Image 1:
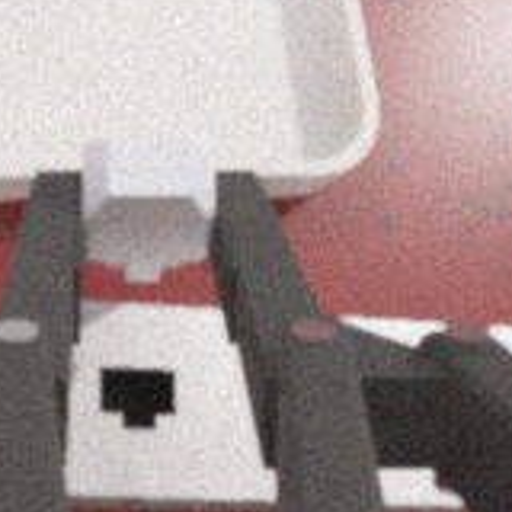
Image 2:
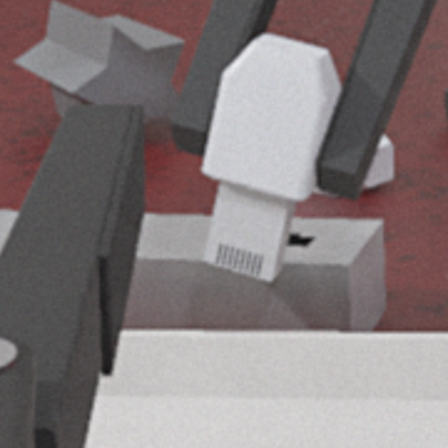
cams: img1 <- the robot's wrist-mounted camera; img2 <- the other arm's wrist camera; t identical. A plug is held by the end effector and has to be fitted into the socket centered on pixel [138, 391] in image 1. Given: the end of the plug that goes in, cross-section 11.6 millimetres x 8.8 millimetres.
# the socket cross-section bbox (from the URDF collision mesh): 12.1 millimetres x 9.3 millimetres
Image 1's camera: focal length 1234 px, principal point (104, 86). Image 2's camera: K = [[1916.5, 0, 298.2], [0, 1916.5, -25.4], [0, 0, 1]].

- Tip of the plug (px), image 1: (142, 247)
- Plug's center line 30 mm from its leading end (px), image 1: (148, 185)
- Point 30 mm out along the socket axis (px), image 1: (203, 349)
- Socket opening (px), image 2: (278, 240)
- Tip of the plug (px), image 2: (242, 267)
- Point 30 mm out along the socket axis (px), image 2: (271, 71)
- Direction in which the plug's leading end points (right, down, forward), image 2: [-0.21, 0.96, 0.17]
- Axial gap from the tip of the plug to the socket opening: 1.6 mm
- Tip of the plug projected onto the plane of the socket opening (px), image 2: (242, 276)
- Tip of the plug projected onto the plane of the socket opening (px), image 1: (139, 250)

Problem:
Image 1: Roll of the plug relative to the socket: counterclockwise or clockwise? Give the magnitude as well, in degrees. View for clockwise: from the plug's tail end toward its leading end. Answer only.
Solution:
0°

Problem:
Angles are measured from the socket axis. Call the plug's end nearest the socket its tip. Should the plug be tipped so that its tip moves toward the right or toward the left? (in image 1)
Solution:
Its tip should move toward the left.

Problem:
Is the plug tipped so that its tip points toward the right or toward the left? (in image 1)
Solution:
Its tip points toward the right.

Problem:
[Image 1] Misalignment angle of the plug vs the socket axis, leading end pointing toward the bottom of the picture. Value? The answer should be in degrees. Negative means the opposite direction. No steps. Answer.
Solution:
-1

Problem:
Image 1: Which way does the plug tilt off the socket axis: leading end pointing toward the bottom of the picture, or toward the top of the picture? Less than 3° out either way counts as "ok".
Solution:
ok

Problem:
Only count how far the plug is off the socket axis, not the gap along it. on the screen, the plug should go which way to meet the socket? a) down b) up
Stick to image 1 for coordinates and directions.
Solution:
a

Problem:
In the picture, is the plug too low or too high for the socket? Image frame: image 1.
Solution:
It's too high in the picture.

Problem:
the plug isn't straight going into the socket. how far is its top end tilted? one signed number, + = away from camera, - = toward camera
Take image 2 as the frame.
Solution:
-3°
